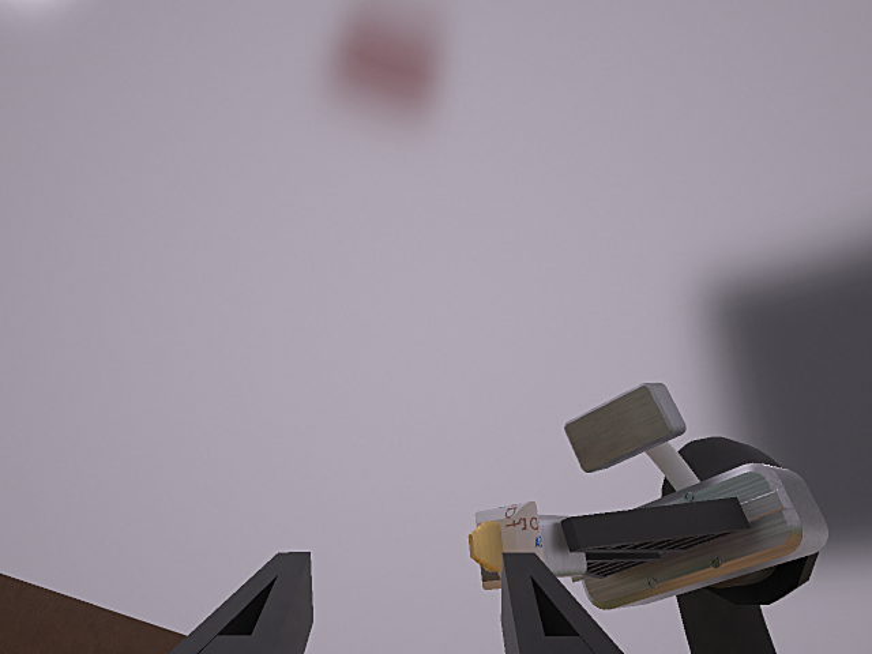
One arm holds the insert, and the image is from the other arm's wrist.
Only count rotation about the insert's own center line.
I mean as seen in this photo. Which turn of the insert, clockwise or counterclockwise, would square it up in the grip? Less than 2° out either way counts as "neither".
Counterclockwise
